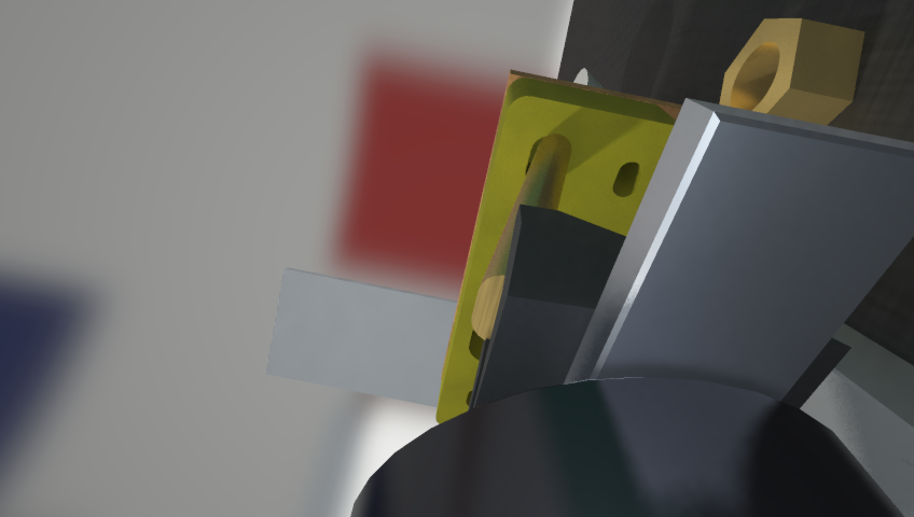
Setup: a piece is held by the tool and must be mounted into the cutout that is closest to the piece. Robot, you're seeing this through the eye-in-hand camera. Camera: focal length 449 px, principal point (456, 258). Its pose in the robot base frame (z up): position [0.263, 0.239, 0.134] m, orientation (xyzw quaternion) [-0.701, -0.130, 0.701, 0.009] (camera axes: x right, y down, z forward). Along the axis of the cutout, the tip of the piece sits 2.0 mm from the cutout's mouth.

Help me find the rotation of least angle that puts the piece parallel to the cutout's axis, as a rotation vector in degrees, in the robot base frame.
[4, 10, 4]

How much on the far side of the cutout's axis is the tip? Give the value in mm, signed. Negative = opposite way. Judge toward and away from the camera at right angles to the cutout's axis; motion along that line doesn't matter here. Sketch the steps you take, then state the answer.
Tip at (551, 160), cutout at (545, 163)
Gap along the axis ≈ 2.0 mm
Pushed straight in, it lands at (551, 158)
Its miss has a component of 2.9 px nearer to the camera
Scale that way ≈ 2.13 px/mm
Offset = 2.9 / 2.13 = 1.4 mm
Answer: -1.4

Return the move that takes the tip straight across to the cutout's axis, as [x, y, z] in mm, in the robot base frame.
[-1.0, -2.4, 2.0]

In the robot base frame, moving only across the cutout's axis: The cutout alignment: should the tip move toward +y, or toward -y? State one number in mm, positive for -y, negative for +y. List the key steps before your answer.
Move to the right ≈ -3.0 mm, along [0.18, 0.43, -0.88]
Move further from the camera ≈ 1.4 mm, along [-0.34, -0.81, -0.47]
y: -3.0 × 0.43 + 1.4 × -0.81 = -2.4 mm
Answer: 2.4

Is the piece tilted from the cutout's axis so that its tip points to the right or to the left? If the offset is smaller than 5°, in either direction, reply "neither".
Right

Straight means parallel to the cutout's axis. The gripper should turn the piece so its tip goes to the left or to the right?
So the tip goes to the left.

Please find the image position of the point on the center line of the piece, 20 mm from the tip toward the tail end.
(545, 178)

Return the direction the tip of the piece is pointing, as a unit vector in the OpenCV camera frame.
[0.29, -0.54, 0.79]

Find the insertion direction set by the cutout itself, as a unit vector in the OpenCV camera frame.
[0.09, -0.53, 0.84]

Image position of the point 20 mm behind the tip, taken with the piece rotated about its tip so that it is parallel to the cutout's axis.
(555, 177)
